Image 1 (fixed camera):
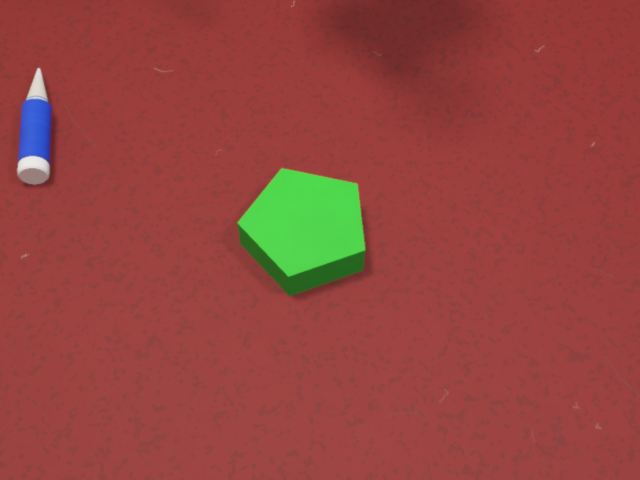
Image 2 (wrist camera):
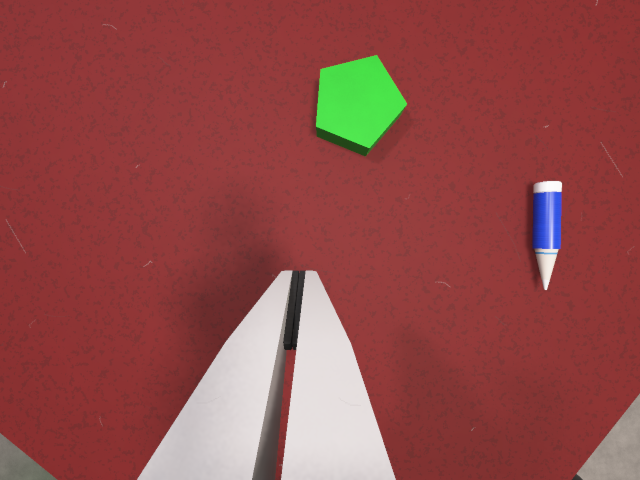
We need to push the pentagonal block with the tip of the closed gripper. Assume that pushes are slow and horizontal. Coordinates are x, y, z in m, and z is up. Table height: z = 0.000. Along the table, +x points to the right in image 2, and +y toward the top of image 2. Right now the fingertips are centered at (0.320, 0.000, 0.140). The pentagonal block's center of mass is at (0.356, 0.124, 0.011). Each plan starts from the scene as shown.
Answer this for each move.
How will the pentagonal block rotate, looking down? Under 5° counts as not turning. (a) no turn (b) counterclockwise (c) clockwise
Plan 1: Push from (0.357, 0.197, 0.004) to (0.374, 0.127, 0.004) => c
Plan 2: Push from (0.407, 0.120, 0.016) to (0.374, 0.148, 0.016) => b
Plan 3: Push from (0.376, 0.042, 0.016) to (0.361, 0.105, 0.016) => a
